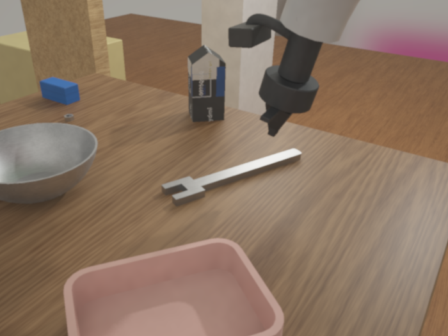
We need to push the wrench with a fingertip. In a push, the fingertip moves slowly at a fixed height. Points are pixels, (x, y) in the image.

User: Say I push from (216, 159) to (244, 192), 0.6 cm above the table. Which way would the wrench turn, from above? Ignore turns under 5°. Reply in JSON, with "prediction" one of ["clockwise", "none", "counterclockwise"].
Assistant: {"prediction": "counterclockwise"}
